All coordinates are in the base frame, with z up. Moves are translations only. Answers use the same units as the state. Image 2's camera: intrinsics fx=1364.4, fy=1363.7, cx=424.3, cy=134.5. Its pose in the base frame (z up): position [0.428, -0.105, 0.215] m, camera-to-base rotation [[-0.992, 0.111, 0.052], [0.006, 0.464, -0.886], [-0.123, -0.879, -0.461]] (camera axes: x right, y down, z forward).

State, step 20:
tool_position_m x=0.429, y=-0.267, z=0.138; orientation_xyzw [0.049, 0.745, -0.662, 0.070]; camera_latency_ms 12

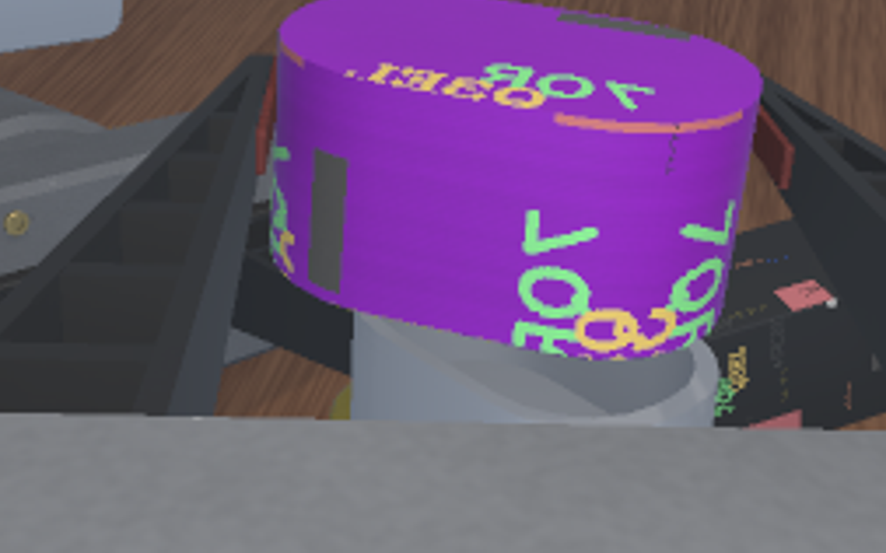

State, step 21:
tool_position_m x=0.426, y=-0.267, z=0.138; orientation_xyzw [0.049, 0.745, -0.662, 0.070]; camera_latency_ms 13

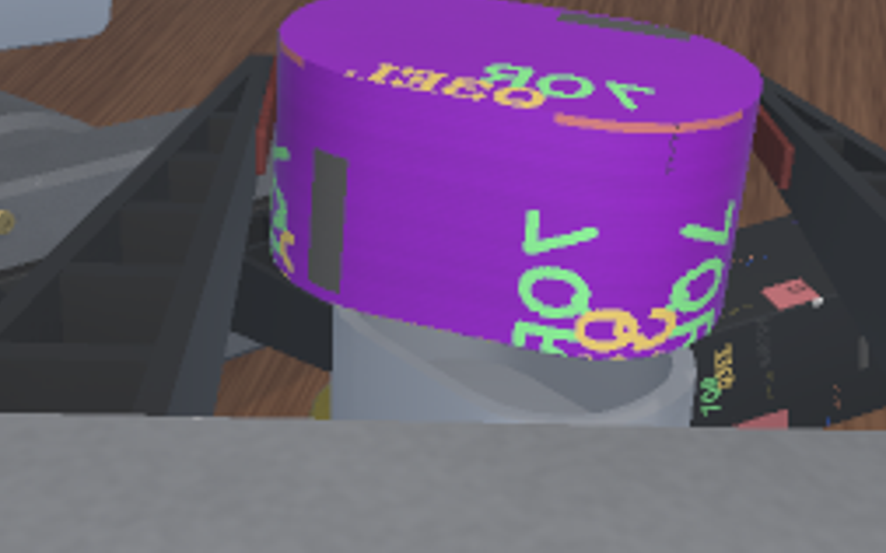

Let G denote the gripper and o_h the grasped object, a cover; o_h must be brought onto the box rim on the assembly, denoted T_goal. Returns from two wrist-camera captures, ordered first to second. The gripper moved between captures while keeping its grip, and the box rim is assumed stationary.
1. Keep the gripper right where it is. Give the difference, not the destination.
x=0.000, y=0.000, z=0.000

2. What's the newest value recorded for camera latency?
13 ms
